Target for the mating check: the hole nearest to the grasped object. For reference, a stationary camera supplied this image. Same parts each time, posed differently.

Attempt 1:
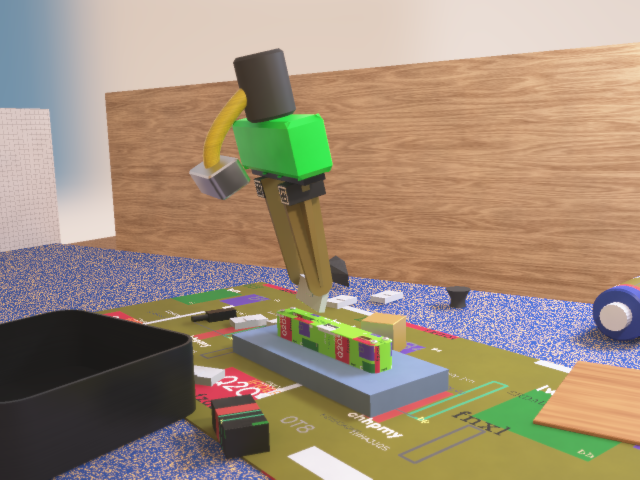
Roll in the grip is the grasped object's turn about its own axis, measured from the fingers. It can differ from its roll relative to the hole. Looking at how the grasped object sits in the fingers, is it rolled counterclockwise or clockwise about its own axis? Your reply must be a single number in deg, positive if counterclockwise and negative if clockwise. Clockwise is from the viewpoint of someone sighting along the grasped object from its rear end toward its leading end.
+12
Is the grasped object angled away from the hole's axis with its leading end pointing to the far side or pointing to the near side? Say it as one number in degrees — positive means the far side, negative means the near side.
+5
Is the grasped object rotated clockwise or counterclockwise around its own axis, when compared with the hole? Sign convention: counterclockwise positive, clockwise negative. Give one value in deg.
+1
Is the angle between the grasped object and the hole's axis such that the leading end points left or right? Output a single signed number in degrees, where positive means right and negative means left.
-14
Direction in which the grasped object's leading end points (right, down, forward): [-0.21, 0.95, 0.24]

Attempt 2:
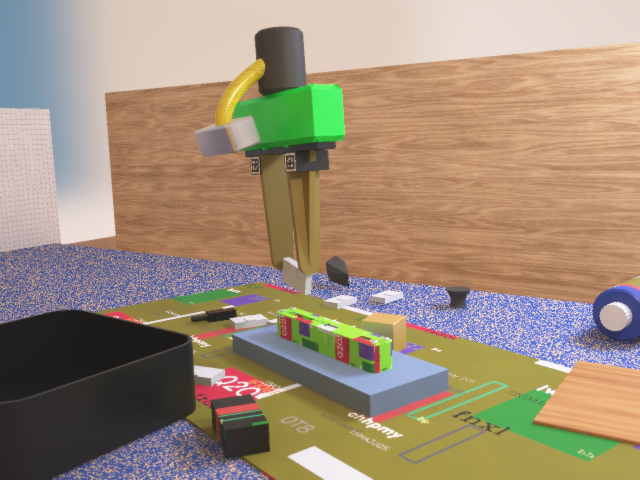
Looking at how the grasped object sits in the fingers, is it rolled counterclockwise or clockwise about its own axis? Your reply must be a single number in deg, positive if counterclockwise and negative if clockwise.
0
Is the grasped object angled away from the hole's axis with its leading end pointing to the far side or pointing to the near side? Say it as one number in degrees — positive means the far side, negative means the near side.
+11
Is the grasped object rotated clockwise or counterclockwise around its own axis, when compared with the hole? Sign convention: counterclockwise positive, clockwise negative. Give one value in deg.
0
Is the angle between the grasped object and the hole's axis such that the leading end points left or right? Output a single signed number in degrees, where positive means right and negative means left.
-5
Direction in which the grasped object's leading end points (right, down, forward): [-0.06, 0.94, 0.34]

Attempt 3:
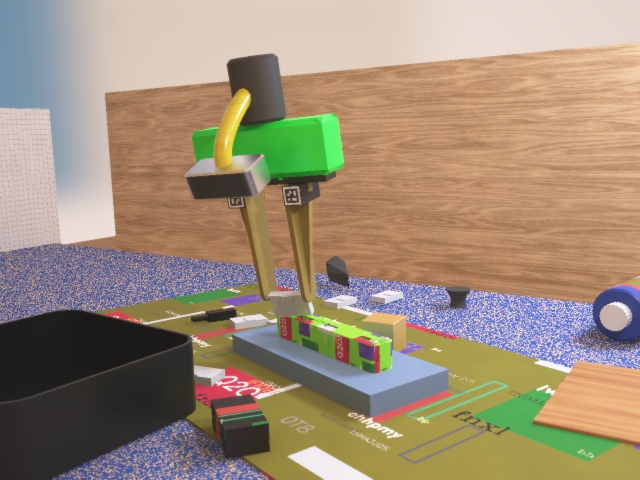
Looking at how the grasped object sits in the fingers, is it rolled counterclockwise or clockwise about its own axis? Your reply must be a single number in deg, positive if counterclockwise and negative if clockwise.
+6
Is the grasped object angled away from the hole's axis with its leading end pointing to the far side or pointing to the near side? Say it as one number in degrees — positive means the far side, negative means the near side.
+19
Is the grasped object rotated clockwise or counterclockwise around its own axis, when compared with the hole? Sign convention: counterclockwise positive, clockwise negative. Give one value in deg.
+33
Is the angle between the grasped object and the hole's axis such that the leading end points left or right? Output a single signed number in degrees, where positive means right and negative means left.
+13
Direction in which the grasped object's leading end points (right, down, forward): [0.24, 0.85, 0.47]
